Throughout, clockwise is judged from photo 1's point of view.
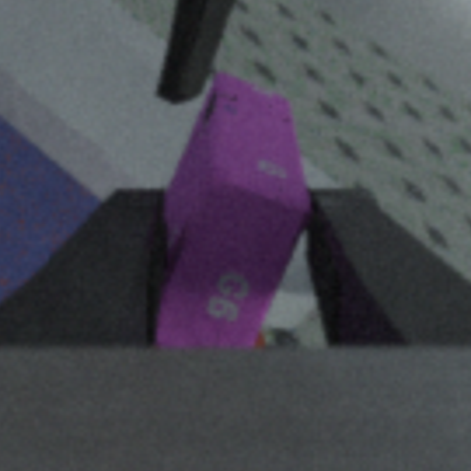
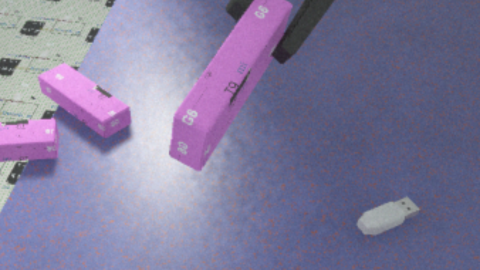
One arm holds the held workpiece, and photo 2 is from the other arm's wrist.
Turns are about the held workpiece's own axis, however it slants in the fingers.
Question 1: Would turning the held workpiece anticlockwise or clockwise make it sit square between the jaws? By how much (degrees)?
Anticlockwise, 22°

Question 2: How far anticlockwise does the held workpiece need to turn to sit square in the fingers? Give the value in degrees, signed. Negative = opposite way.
22
